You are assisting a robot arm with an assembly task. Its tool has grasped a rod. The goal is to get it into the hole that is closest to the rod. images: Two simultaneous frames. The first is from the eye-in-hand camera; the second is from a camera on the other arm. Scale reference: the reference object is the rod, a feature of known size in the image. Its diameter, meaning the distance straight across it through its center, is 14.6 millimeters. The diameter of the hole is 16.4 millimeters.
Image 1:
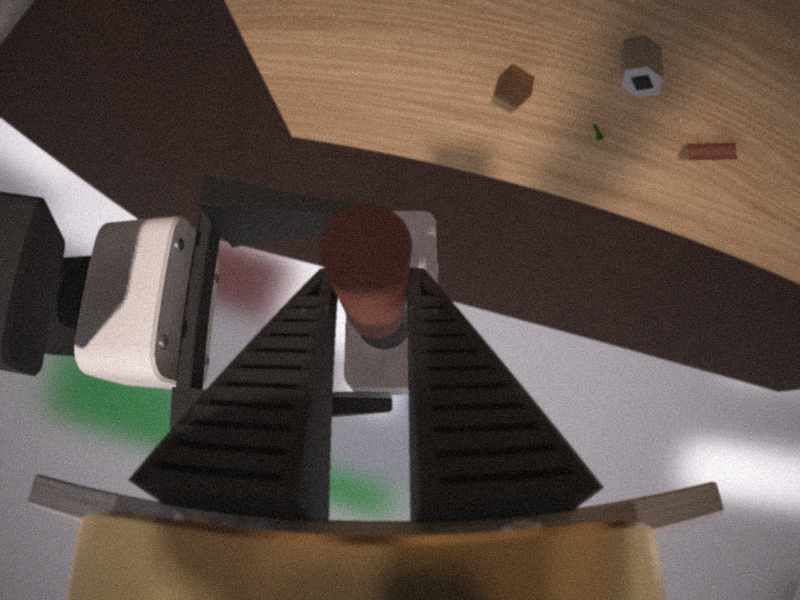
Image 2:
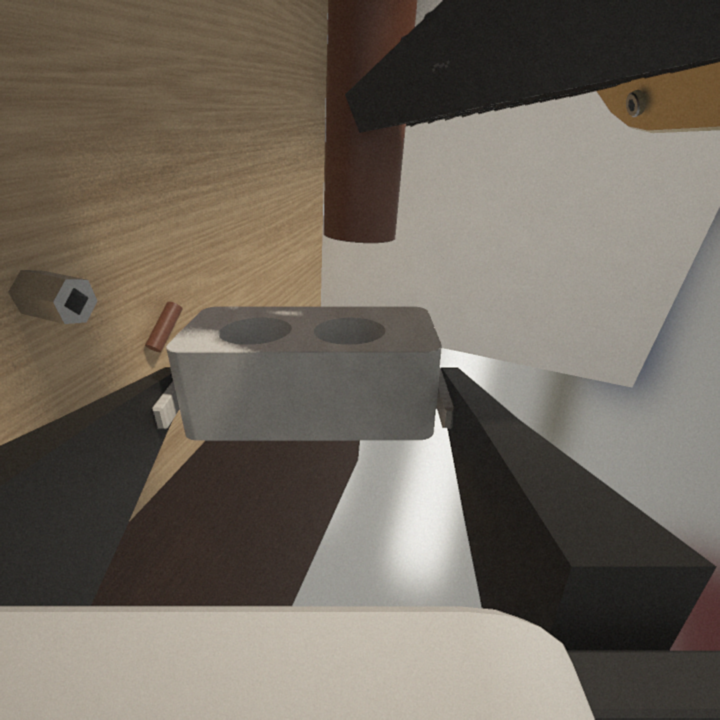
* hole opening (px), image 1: [384, 322]

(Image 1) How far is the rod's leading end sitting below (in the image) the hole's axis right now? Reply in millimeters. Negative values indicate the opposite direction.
2.3

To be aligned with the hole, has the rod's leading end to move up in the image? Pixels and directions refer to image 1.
yes
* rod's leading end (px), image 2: [359, 235]

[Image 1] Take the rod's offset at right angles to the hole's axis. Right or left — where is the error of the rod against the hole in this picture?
Left
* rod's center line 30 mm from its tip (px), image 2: [369, 56]
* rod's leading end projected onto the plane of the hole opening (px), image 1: [377, 330]
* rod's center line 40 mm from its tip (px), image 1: [366, 256]
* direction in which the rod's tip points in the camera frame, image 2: [-0.06, 0.89, 0.45]

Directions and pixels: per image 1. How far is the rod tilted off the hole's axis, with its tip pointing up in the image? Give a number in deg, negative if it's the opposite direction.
4
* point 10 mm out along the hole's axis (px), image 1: [383, 313]
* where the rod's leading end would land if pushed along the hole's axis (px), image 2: [359, 333]
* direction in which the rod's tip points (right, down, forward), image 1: [-0.02, 0.25, 0.97]
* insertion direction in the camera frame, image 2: [0.00, 0.89, 0.45]
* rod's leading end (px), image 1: [375, 310]
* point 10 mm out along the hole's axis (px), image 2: [349, 287]
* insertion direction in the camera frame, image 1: [-0.02, 0.31, 0.95]
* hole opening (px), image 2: [349, 330]
